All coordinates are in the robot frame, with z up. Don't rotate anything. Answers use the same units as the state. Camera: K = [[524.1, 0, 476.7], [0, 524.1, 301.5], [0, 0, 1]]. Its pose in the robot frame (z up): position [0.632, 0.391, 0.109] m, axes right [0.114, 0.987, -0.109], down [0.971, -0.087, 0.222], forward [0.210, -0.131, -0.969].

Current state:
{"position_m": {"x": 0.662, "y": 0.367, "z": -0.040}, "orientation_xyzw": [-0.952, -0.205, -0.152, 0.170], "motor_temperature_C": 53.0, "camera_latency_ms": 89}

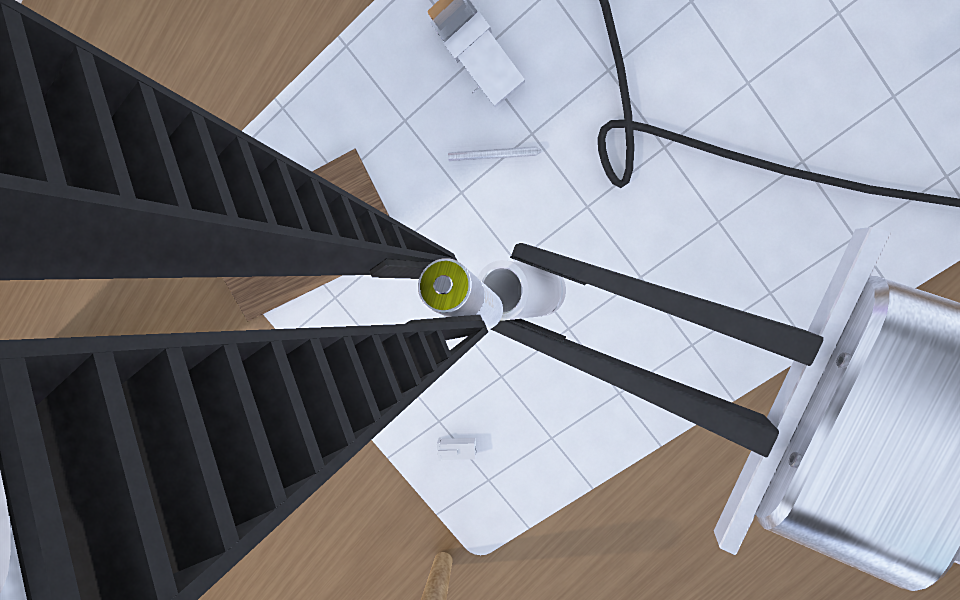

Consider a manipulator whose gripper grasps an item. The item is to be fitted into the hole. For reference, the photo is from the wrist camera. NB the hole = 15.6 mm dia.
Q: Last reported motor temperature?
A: 53.0 C
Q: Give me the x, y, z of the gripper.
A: {"x": 0.662, "y": 0.367, "z": -0.040}
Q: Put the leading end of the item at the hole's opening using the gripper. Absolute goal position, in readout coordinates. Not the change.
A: {"x": 0.656, "y": 0.374, "z": -0.043}
